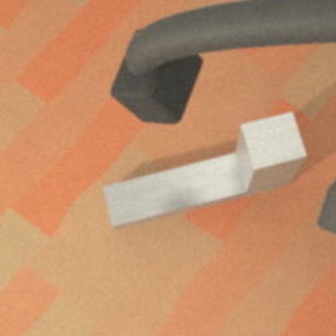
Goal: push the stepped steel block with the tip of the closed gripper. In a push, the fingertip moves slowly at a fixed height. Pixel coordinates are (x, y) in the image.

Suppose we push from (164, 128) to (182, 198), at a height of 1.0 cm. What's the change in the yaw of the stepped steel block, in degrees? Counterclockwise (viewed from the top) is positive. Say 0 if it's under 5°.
32
